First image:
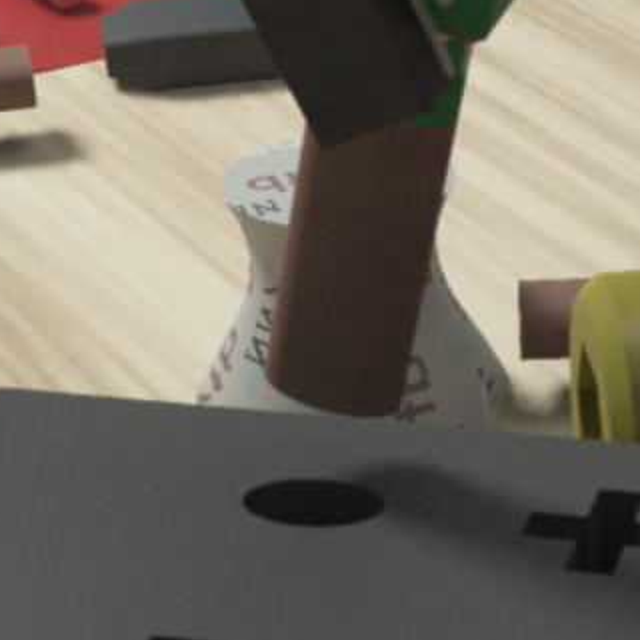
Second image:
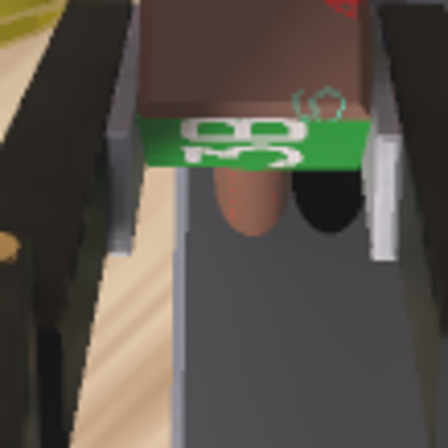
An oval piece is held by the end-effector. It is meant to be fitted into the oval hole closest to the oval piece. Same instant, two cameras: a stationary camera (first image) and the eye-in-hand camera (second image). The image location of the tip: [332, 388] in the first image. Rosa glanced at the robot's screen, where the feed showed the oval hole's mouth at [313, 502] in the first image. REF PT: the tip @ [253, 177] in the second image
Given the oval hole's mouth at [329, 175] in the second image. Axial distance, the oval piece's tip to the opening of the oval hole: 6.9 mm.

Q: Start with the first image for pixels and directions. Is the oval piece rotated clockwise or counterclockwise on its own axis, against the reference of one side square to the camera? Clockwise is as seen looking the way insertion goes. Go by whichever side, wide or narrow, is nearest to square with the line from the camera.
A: clockwise

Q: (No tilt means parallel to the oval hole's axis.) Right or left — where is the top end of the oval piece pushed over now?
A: It is pushed over to the right.

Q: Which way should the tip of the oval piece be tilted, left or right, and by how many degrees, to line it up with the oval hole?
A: Right, 12.5 degrees

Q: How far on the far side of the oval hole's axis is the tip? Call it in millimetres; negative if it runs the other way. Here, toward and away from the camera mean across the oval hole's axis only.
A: 8

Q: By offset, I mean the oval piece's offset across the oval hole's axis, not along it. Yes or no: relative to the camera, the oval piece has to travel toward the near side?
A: Yes

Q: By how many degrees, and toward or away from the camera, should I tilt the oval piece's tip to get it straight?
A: 5.2 degrees, toward the camera.

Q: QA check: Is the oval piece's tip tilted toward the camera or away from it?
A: The tip is tilted 5.2° away from the camera.
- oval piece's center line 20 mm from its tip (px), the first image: [369, 188]
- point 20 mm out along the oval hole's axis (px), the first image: [296, 294]
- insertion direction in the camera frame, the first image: [0.03, 0.86, 0.51]
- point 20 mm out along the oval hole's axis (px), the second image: [336, 175]
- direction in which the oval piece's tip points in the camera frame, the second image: [0.02, 0.31, 0.95]
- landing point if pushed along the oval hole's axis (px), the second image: [253, 177]
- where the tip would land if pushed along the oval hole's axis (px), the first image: [337, 456]

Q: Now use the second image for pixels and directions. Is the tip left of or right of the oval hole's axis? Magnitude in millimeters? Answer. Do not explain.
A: left, 8 mm

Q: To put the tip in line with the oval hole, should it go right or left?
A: right
